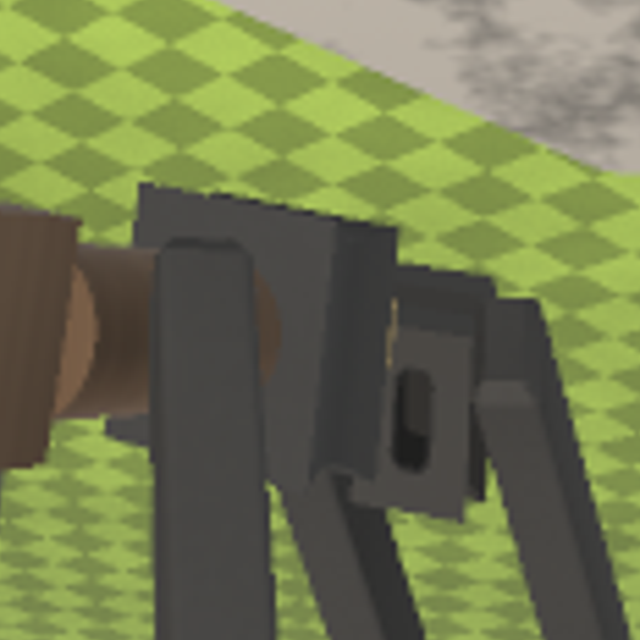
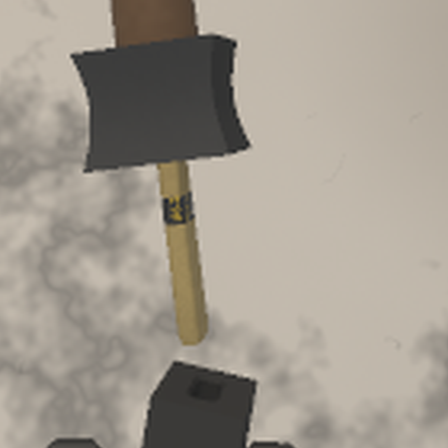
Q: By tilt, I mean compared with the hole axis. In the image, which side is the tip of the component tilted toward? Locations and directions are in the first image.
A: Right

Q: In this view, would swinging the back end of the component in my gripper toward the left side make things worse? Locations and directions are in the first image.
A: Yes

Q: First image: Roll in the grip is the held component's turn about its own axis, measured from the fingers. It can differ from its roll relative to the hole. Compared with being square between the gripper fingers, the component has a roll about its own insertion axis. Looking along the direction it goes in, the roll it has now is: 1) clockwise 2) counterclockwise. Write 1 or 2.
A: 1

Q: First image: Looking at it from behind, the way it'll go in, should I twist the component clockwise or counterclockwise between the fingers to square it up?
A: counterclockwise

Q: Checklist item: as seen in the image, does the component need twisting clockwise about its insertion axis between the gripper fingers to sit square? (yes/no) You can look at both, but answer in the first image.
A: No

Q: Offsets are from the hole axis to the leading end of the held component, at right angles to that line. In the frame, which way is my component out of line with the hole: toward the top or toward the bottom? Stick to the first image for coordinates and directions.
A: top

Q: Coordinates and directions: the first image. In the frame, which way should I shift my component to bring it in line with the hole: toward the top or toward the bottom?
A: bottom

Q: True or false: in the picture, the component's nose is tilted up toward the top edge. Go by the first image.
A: False

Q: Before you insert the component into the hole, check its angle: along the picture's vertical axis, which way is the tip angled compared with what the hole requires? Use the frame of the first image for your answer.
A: Down

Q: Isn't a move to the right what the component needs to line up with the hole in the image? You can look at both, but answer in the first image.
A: Yes
